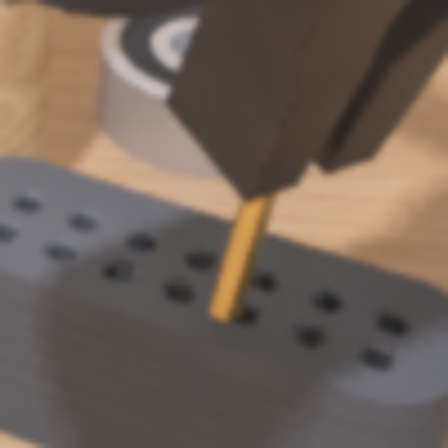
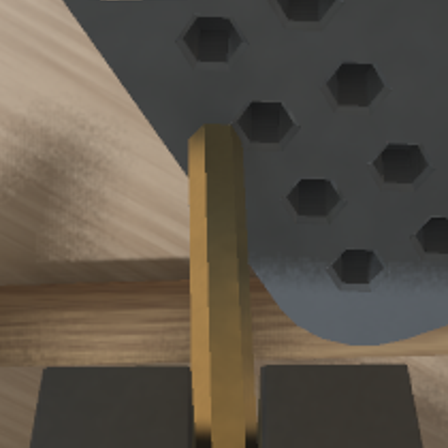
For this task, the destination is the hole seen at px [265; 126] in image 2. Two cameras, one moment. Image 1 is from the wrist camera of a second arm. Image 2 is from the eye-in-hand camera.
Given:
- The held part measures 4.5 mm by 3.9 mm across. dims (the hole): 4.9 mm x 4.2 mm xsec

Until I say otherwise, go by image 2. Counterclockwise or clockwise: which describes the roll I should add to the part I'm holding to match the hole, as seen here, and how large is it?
Counterclockwise, 5°.
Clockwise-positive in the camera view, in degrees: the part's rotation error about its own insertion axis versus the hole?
5°
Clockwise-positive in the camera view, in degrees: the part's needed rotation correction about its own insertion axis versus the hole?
-5°
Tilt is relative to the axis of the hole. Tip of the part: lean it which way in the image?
Right
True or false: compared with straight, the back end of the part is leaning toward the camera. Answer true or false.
false
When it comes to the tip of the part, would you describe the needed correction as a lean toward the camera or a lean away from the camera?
Away
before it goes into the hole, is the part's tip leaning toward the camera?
yes
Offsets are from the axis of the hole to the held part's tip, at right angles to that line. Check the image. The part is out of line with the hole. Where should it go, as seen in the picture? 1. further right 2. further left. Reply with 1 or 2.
1
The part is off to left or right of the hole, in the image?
Left
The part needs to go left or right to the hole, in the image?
Right
